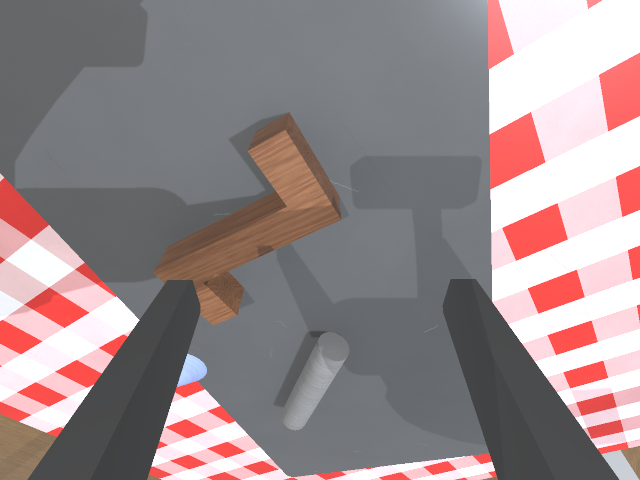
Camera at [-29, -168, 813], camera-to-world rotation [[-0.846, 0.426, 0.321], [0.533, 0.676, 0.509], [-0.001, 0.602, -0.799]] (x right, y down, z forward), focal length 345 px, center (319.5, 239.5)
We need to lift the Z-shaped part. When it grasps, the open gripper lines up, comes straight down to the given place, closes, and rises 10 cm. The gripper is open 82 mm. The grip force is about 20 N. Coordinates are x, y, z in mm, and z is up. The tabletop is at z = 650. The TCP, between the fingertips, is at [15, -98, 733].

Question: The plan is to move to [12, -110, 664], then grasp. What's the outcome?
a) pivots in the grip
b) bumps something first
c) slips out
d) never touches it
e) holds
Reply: e

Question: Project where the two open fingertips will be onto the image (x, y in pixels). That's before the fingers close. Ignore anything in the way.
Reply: [225, 169] and [400, 168]
